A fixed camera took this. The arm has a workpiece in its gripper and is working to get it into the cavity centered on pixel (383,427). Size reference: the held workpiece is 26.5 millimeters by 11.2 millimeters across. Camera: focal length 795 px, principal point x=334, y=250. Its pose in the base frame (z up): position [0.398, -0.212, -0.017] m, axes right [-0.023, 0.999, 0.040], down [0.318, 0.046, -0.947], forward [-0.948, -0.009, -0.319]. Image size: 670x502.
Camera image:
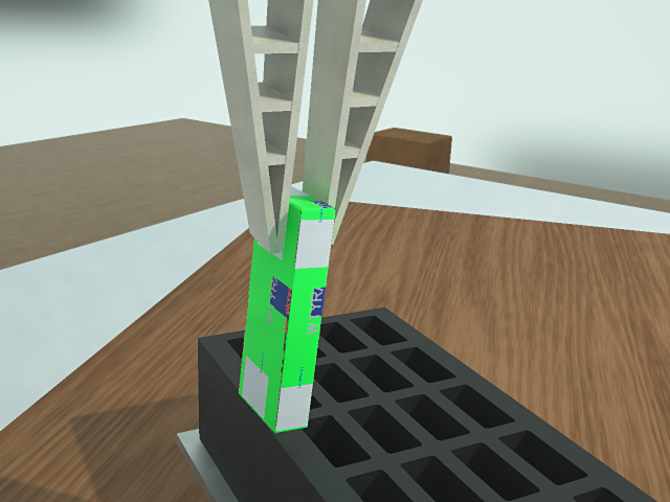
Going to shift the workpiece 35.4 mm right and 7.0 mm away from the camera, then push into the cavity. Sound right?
Not yet. Swing the workpiece's rear end 5° left and 2° towards the camera, pivoting on its bottom. Turn it 3° clockwise, as seen from its rear end. Then make that move, and guide it straight in.

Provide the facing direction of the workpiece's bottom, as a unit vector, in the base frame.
[0.04, -0.08, -1.00]

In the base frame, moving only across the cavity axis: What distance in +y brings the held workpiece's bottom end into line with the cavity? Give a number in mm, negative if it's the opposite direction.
35.3

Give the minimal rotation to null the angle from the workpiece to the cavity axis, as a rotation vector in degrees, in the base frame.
[5, 3, 0]

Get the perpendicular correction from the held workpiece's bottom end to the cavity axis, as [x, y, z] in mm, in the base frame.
[-7.3, 35.3, 0.0]

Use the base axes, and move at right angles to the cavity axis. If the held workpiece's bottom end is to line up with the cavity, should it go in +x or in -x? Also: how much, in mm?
-x, 7.3 mm
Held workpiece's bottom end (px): x=271, y=410
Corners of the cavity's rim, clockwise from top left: x=346, y=411, x=378, y=403, x=423, y=445, x=388, y=454
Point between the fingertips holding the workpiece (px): x=291, y=238
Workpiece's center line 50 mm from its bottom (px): x=289, y=256
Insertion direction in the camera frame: [-0.04, 0.95, 0.32]
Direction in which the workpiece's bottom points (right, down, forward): [-0.13, 0.95, 0.28]
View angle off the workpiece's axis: 62°
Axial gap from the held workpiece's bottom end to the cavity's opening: 8.5 mm
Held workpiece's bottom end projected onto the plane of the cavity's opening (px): x=271, y=434
